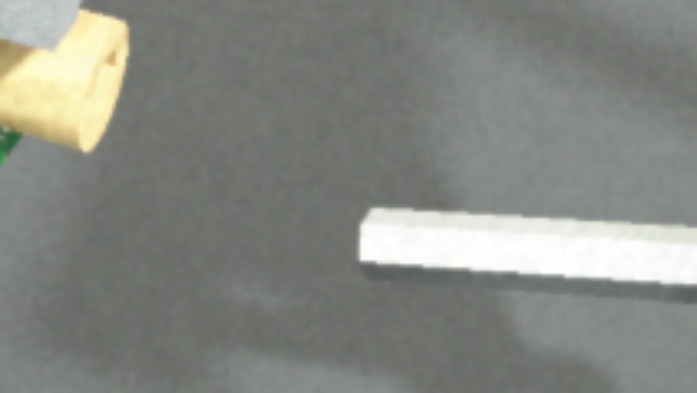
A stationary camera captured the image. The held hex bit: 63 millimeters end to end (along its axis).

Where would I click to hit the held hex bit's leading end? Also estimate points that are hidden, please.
[366, 243]
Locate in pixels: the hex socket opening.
[103, 86]
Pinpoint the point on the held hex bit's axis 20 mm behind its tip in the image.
[559, 256]
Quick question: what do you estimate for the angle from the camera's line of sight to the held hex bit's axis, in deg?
72 degrees
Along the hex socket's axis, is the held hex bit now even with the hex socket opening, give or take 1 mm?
no
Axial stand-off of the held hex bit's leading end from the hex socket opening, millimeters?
27.7 mm
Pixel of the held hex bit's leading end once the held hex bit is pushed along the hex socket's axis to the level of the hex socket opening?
[113, 169]
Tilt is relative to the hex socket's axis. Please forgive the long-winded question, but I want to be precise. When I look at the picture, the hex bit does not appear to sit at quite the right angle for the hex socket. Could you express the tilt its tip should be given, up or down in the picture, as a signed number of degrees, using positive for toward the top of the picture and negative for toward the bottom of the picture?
+12°
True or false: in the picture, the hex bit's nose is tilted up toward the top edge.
False
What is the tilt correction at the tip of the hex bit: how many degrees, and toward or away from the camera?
11° toward the camera
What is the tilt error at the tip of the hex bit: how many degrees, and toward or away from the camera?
11° away from the camera
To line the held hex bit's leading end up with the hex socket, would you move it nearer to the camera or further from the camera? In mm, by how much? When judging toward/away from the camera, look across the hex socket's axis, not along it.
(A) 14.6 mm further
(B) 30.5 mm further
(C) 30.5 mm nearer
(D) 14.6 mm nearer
D
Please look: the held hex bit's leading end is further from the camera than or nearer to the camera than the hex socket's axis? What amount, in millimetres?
further, 14.6 mm
